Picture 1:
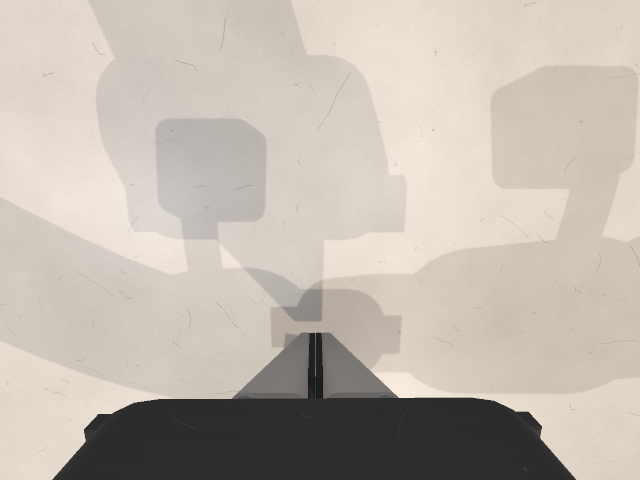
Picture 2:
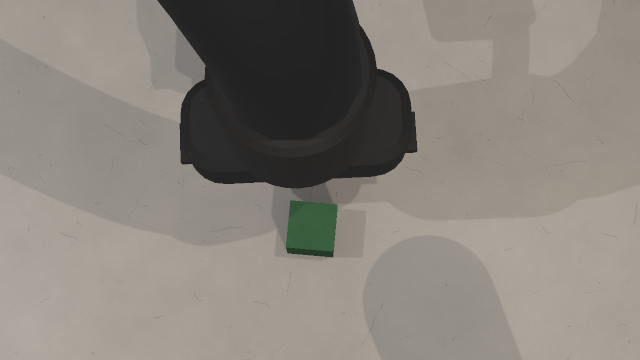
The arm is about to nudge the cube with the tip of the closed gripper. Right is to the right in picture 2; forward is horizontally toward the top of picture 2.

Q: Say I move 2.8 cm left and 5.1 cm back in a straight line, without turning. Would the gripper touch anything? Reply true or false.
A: true
